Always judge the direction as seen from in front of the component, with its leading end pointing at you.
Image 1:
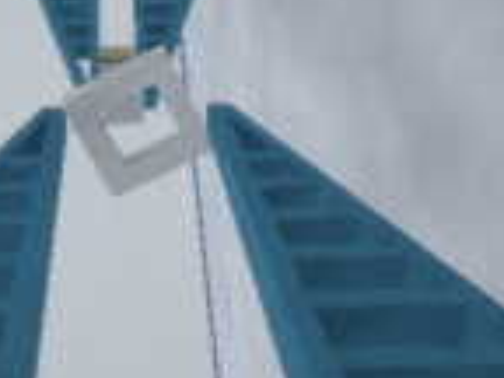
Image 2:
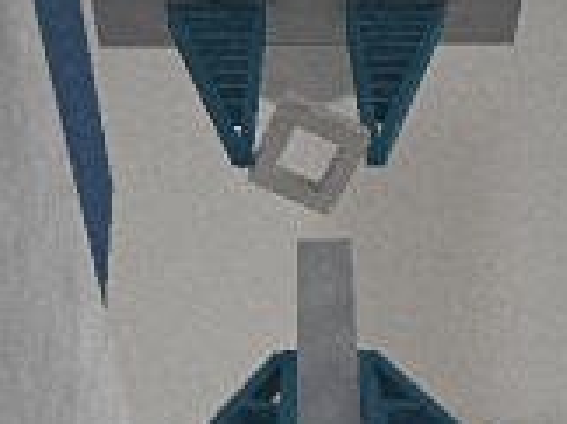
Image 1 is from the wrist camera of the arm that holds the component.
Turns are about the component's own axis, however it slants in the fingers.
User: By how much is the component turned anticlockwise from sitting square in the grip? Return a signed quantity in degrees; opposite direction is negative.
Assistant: -26
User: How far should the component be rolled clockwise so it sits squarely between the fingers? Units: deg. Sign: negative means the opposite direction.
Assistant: -26
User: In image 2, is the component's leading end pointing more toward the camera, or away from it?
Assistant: toward
